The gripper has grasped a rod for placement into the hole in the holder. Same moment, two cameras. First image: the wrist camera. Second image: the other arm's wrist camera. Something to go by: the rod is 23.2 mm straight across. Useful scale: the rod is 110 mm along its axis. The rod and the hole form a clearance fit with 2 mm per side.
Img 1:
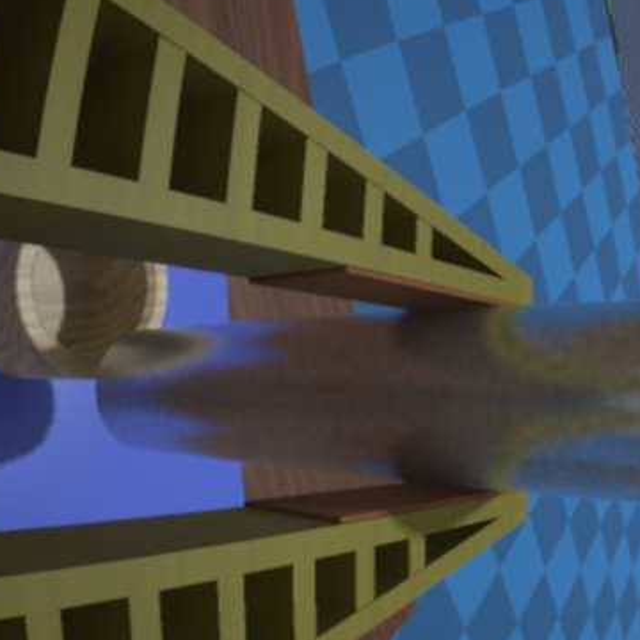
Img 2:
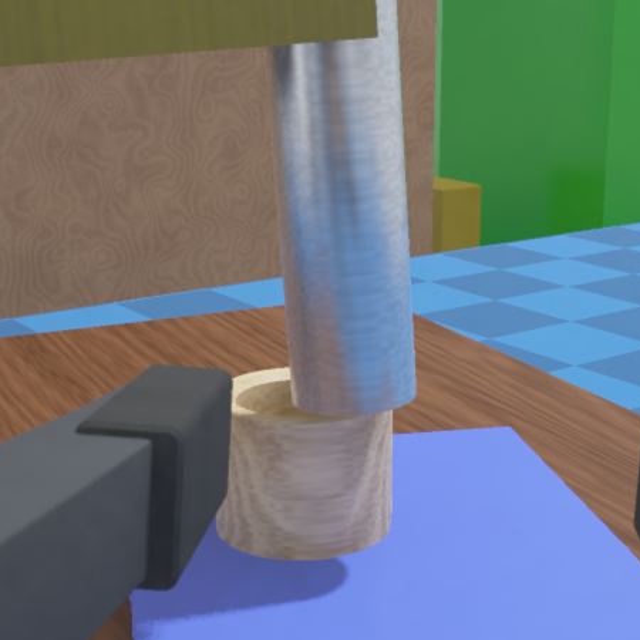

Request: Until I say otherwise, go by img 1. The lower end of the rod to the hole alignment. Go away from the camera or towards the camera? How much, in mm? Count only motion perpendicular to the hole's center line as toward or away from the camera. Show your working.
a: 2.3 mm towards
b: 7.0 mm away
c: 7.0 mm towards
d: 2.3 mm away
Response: Img 1: tip at (146, 389), hole at (97, 284)
Img 2: tip at (354, 395), hole at (303, 392)
Let g be the gap along the axis, d the offset away from img 1's camera, and s the offset downward in img 1
s ≈ 20.7 mm
In img 1 it looks 6.8 mm out along the axis: 0.55 g + 0.83 d - 0.1 s = 6.8
In img 2 it looks -0.7 mm out along the axis: 0.95 g + 0.04 d - 0.3 s = -0.7
Solving: g = 5.5 mm, d = 7.0 mm
=> c
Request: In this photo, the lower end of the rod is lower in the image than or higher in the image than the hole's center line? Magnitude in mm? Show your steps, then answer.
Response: Tip at (146, 389), hole at (97, 284)
Gap along the axis ≈ 5.6 mm
Pushed straight in, it lands at (130, 389)
Its miss has a component of 107.2 px down in the image
Scale that way ≈ 5.19 px/mm
Offset = 107.2 / 5.19 = 20.7 mm
=> 20.7 mm lower
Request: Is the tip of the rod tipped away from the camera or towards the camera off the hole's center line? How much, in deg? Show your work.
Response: Tip at (146, 389)
50 mm back along its center line: (330, 394)
If it were straight, that would be at (344, 395)
The difference has a component of 13.8 px towards the camera
At about 4.25 px/mm, that's 13.8 / 4.25 = 3.2 mm
Its tail end leans asin(3.2 / 50) = 4° that way, so its tip points away from the camera
=> 4° away
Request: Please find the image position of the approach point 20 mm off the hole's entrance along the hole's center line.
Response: (158, 274)
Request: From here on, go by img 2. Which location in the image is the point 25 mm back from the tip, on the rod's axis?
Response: (345, 264)
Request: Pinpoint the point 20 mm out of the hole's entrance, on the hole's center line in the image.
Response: (302, 296)
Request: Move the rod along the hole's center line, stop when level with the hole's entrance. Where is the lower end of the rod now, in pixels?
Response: (354, 424)
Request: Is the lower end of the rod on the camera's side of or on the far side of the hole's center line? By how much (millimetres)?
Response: 19.4 mm to the camera's side
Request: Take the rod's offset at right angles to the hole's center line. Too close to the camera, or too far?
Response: Too close.
